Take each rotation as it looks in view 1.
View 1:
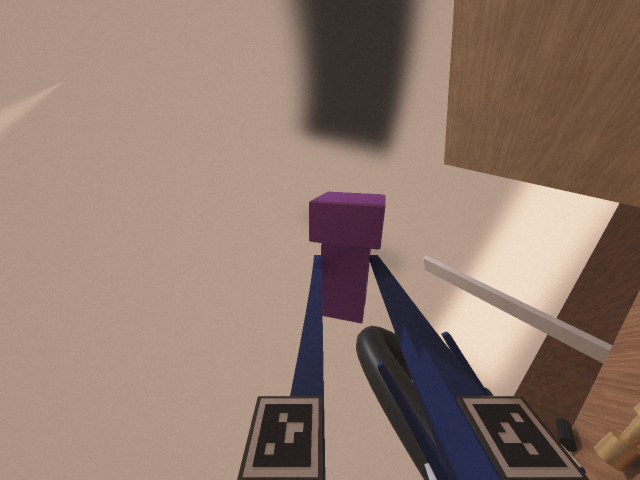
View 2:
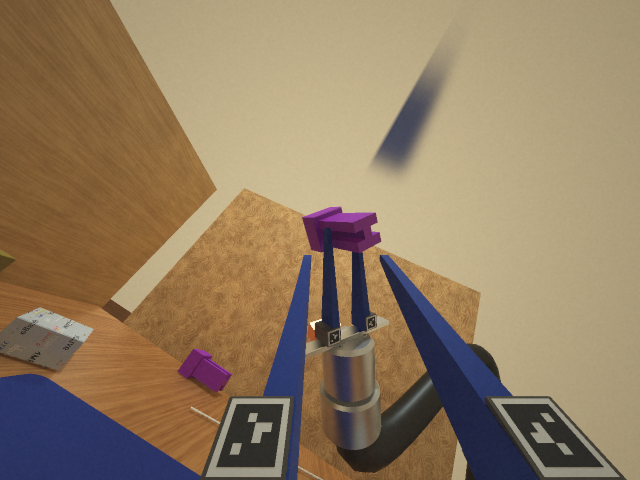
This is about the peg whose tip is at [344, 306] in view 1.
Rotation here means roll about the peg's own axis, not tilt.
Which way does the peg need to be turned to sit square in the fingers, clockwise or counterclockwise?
counterclockwise
